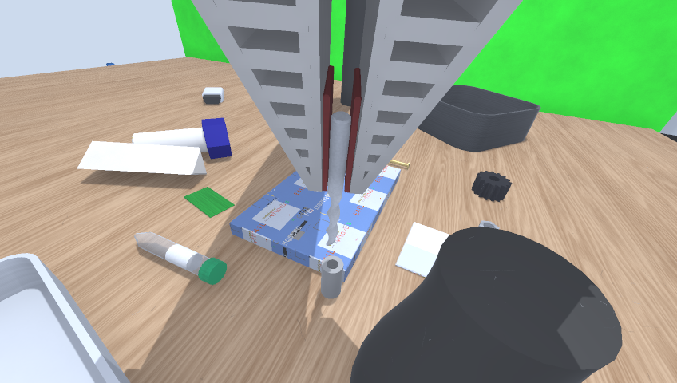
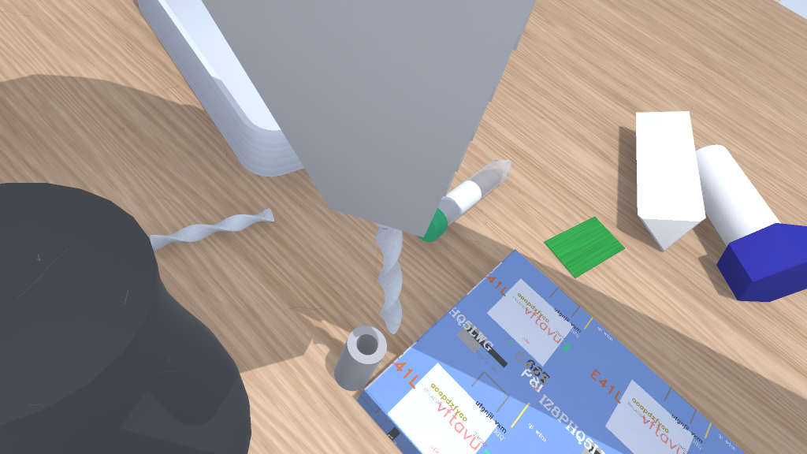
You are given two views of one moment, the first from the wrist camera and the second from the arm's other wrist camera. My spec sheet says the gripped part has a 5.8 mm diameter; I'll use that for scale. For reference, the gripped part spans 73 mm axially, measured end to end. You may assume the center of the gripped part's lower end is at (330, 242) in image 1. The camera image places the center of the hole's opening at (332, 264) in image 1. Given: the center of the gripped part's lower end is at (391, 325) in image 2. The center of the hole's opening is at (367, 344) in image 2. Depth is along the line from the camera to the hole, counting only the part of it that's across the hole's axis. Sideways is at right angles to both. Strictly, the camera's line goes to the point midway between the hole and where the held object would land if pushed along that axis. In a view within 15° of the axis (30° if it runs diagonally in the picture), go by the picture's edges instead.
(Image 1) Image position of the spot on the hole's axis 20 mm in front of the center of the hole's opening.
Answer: (334, 236)
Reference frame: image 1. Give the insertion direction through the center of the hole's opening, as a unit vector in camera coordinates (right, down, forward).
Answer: [-0.07, 0.82, 0.57]
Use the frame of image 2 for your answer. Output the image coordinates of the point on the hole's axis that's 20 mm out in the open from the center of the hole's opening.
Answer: (384, 312)
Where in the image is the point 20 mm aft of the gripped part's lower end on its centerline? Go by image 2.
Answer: (389, 279)
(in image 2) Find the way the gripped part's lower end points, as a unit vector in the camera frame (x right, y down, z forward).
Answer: [-0.01, 0.68, 0.73]
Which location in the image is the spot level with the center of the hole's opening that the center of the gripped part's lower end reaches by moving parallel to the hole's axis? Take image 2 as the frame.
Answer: (379, 344)
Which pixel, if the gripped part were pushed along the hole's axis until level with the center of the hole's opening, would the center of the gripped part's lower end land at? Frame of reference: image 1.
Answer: (329, 259)
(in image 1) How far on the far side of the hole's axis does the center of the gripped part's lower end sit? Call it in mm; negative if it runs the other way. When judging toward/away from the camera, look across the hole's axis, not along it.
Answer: +3
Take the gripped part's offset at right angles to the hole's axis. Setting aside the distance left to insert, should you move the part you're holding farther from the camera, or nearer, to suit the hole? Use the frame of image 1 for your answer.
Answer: Nearer
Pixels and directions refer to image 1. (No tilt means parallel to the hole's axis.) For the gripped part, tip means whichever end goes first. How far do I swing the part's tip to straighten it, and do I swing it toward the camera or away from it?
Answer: 16°, toward the camera
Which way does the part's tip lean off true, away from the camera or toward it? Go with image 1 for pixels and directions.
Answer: Away
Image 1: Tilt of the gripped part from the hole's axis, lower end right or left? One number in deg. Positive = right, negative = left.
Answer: -1
